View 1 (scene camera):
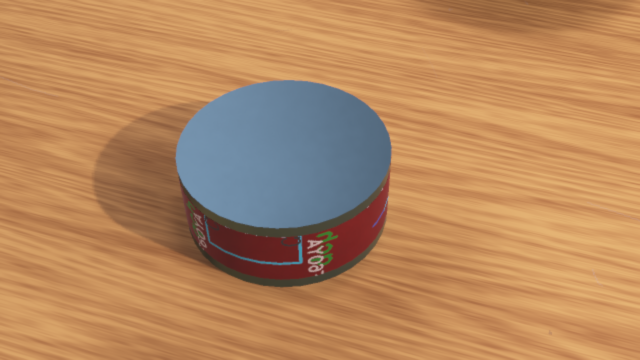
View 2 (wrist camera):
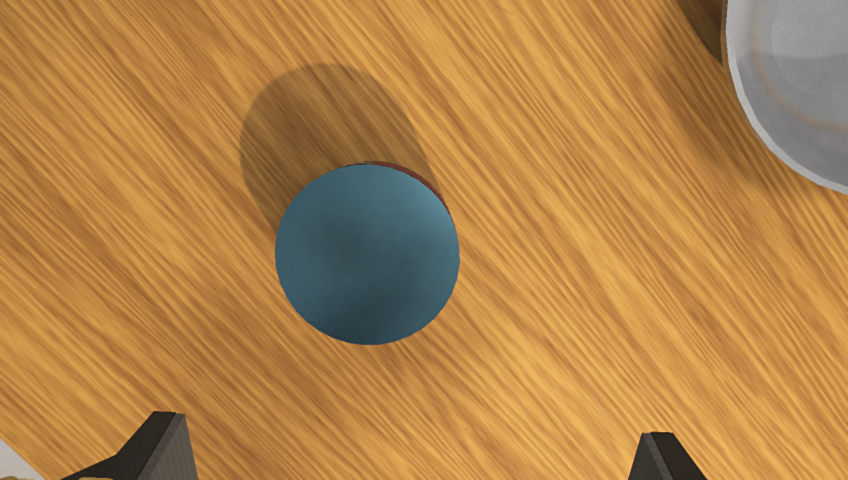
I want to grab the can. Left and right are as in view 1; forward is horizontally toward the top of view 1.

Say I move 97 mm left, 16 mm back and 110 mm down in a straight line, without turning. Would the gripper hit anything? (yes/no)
no
